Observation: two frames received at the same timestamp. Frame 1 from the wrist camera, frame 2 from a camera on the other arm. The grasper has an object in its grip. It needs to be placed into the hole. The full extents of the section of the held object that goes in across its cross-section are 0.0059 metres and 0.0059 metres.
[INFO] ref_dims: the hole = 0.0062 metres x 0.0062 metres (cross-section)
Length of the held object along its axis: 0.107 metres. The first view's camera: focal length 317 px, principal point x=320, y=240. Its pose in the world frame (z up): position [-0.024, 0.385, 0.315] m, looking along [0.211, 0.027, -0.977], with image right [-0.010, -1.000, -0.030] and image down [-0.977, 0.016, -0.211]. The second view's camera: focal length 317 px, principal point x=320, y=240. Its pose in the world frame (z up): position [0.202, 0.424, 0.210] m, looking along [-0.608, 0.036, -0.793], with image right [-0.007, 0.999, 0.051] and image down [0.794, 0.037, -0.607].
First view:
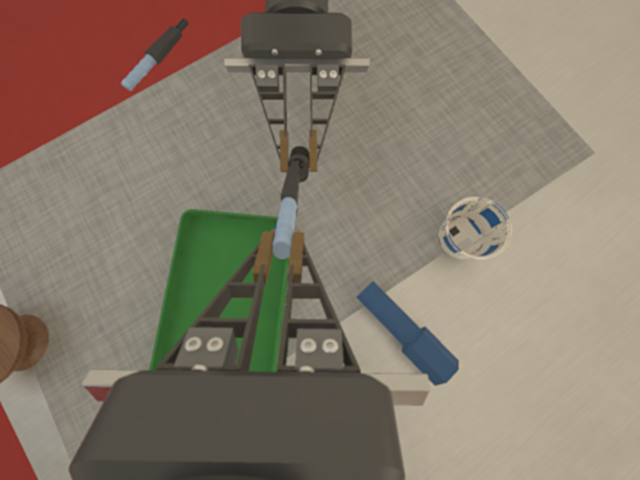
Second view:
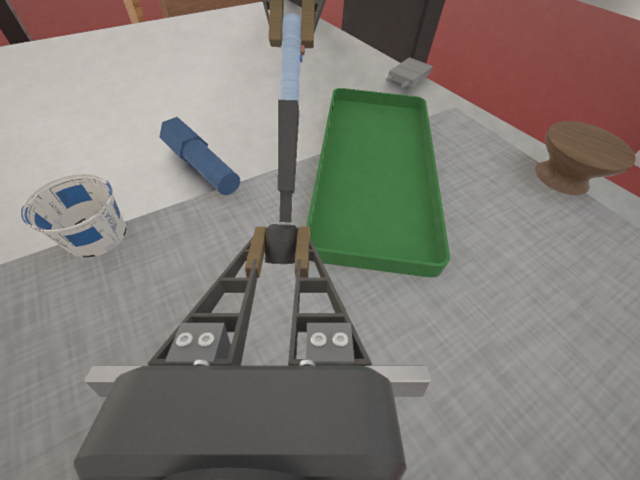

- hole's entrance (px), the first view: x=299, y=164
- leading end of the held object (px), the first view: x=295, y=164
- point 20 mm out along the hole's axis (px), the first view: x=297, y=175
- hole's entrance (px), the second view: x=280, y=224
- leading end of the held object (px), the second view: x=285, y=222
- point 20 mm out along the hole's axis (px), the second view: x=281, y=187
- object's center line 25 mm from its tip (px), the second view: x=286, y=175
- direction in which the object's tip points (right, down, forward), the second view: [-0.04, 1.00, 0.03]
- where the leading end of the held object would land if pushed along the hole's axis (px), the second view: x=285, y=224
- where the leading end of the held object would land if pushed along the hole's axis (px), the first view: x=295, y=163
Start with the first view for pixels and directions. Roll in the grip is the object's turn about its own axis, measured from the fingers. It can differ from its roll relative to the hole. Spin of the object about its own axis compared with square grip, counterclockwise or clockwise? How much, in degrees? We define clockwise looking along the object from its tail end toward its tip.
Can't tell exactly from this view: probably between 8° clockwise and 27° counterclockwise. A closer look or another angle would help.
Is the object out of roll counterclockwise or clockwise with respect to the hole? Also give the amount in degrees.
Unclear from this view: somewhere between 15° clockwise and 19° counterclockwise. A closer look or another angle would help.
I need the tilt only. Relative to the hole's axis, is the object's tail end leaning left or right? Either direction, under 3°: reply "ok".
ok
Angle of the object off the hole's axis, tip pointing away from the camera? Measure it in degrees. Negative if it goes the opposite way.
-1
